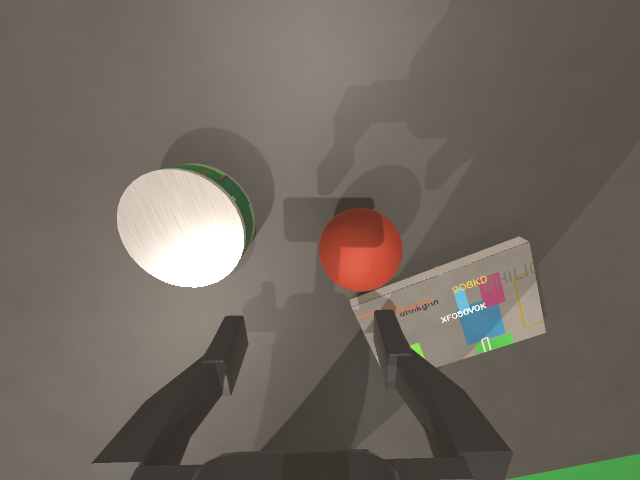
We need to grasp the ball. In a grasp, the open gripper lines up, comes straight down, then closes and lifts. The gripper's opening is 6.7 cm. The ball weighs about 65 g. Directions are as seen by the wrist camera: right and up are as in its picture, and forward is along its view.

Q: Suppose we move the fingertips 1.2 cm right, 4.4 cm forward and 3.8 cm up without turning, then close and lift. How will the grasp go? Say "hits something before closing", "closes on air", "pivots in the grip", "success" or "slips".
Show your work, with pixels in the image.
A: Open fingertips: [281, 254] and [379, 250]
Their height above the table: 3.8 cm
Way in: a finger hits the ball at [385, 267].
Answer: hits something before closing

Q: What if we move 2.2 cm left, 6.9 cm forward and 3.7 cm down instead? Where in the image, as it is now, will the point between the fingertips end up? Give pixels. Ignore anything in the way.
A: [284, 346]

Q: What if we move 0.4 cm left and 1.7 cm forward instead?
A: [303, 318]

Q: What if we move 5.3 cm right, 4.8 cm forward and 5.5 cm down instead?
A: [387, 384]

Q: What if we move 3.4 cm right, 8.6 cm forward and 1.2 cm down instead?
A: [353, 309]

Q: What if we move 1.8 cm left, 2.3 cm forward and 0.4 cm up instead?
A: [281, 308]

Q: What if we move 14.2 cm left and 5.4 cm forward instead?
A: [116, 304]

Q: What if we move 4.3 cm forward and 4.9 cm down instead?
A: [312, 380]

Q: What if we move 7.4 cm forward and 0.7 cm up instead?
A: [313, 289]
